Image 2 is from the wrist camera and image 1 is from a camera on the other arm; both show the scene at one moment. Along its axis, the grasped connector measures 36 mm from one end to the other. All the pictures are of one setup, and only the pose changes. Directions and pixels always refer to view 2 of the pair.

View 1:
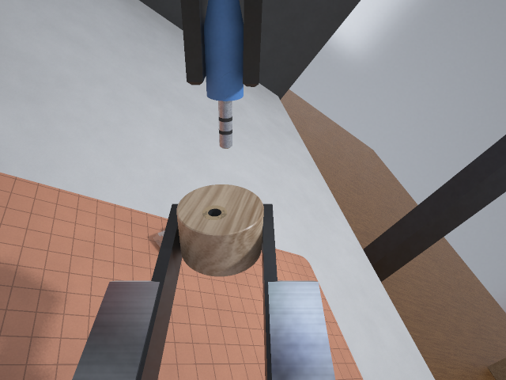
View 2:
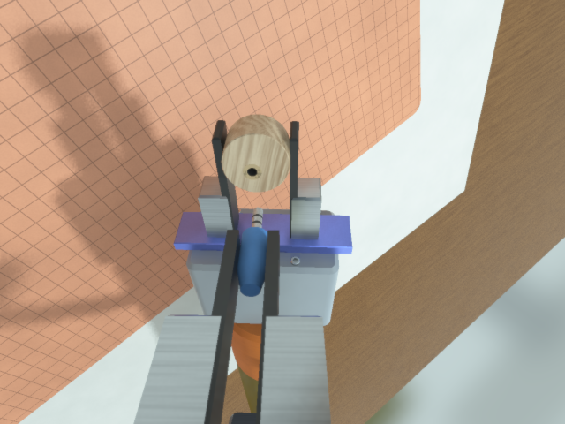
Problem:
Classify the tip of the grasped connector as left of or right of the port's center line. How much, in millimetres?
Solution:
right, 4 mm
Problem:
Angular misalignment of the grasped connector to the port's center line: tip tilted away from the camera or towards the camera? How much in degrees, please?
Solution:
0°
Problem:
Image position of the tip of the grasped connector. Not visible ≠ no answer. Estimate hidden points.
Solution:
[258, 210]
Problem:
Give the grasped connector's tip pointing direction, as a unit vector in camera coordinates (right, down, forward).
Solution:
[0.01, -0.64, 0.77]

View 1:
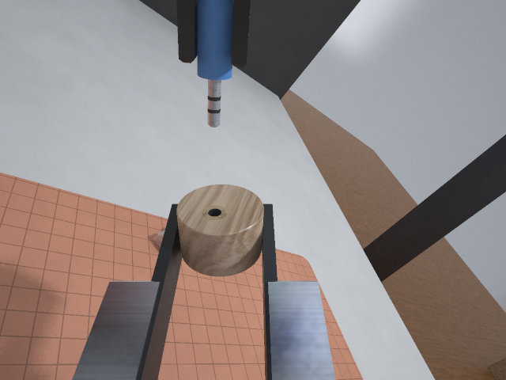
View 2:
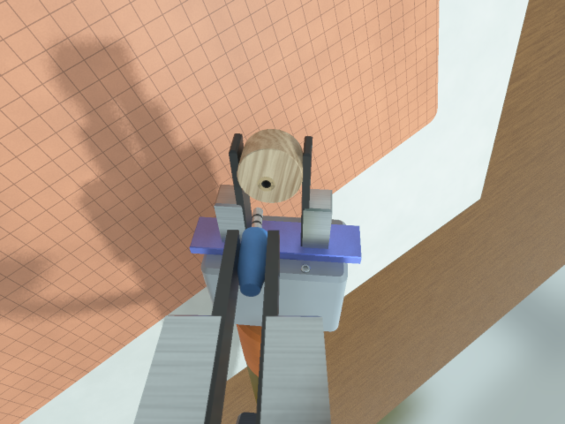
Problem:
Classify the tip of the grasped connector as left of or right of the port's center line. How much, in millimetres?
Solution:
left, 1 mm
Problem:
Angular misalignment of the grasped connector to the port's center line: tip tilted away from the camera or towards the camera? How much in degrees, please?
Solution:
away, 1°
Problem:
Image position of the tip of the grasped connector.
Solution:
[258, 210]
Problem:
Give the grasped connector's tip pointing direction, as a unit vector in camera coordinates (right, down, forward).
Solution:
[0.01, -0.64, 0.77]

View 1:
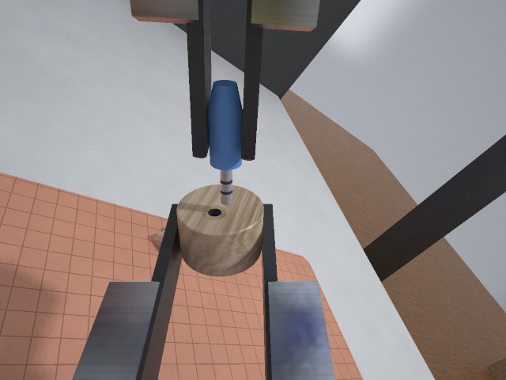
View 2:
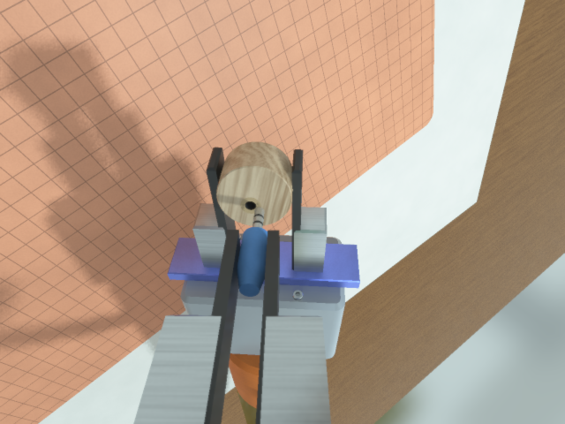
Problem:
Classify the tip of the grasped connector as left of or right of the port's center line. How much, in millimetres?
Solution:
right, 4 mm
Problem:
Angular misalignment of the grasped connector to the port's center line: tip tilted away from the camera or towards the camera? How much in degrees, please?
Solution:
0°
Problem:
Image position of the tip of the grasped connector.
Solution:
[259, 210]
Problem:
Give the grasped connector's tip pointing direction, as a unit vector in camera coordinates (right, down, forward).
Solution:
[0.04, -0.64, 0.77]

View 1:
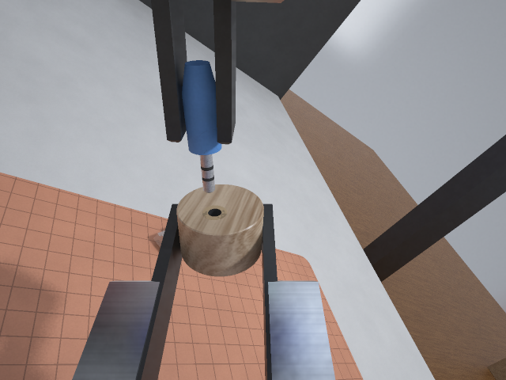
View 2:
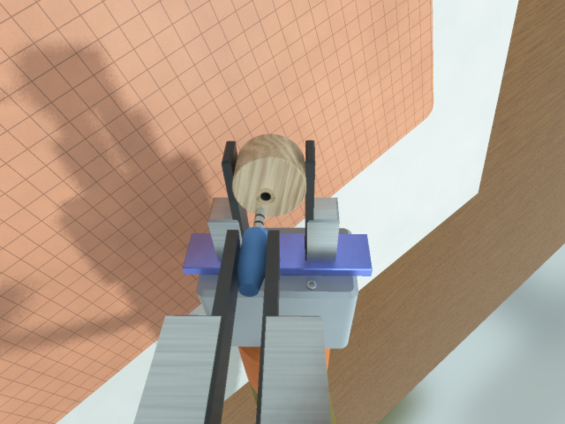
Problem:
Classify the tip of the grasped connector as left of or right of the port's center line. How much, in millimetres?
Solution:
left, 1 mm
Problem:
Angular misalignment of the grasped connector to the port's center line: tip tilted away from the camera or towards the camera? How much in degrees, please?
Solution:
0°
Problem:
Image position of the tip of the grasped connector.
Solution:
[260, 210]
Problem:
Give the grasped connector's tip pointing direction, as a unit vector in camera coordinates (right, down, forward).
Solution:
[0.05, -0.64, 0.77]

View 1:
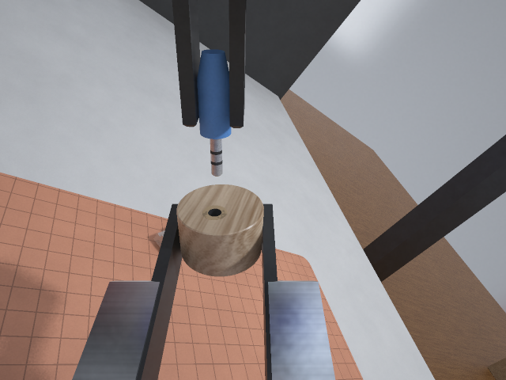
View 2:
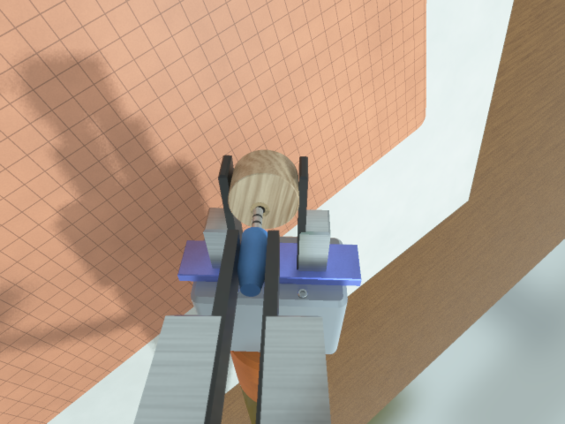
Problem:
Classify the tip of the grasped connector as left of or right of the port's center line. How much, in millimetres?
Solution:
left, 1 mm
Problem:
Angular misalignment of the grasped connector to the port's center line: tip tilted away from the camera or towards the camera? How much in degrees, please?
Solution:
0°
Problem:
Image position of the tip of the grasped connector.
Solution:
[258, 210]
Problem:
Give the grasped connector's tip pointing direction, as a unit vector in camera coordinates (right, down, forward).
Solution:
[0.01, -0.64, 0.77]

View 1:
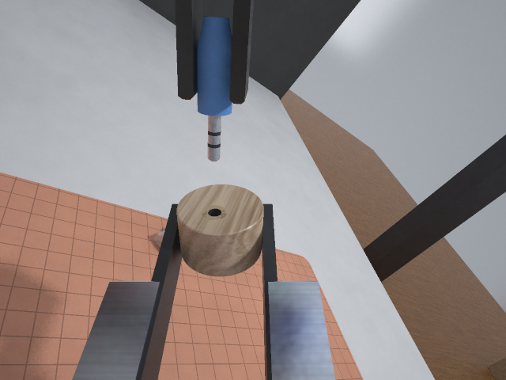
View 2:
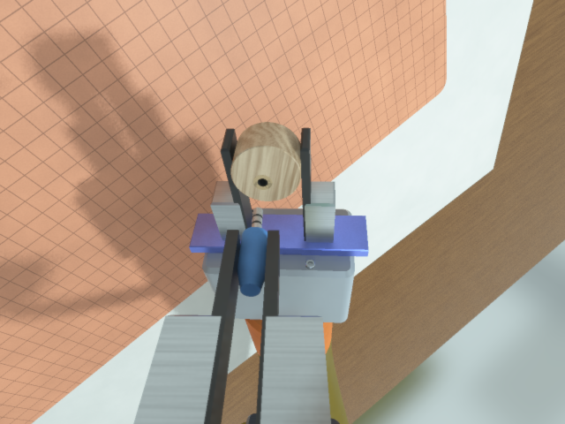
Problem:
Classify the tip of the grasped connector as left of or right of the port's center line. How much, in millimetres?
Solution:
0 mm
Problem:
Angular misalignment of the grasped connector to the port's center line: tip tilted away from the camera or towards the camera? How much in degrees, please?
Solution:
away, 5°
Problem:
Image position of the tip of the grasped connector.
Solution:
[258, 210]
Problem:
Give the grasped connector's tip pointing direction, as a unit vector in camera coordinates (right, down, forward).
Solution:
[0.01, -0.64, 0.77]
